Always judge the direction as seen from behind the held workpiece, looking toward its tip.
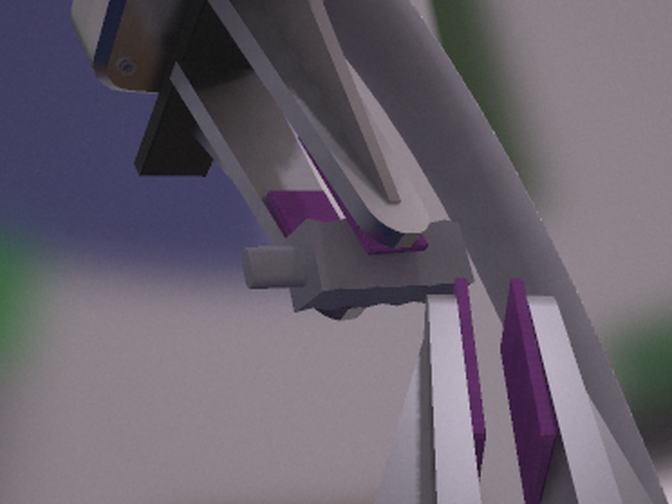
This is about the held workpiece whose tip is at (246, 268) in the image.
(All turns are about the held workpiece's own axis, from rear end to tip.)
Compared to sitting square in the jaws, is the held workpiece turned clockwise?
No

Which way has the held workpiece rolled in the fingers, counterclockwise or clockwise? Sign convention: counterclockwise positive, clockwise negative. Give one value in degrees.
18
